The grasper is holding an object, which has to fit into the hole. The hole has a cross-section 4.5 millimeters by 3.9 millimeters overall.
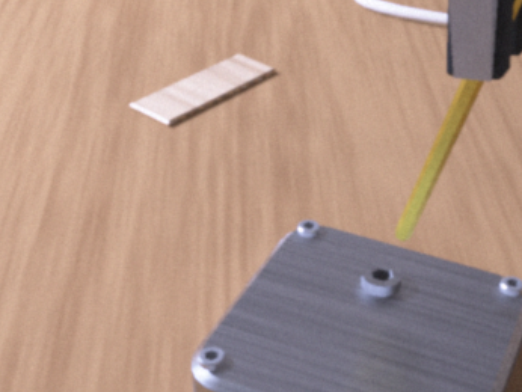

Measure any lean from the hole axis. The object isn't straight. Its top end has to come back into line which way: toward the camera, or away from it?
away
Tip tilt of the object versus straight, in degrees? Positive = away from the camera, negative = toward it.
+18°
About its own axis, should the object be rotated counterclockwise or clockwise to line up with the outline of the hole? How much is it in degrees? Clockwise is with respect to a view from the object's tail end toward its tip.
Can't tell exactly from this view: probably between 28 degrees clockwise and 6 degrees counterclockwise. I'd look again from closer, or from another side.
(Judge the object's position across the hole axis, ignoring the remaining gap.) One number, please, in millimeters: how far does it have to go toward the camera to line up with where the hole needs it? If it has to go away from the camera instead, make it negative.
-1.6 mm
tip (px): (402, 234)
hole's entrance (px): (381, 274)
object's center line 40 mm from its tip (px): (459, 109)
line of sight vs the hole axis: 51 degrees
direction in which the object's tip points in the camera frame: [-0.20, 0.55, 0.81]
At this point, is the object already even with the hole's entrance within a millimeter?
no
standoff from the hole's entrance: 12.3 mm
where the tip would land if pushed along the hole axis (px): (397, 280)
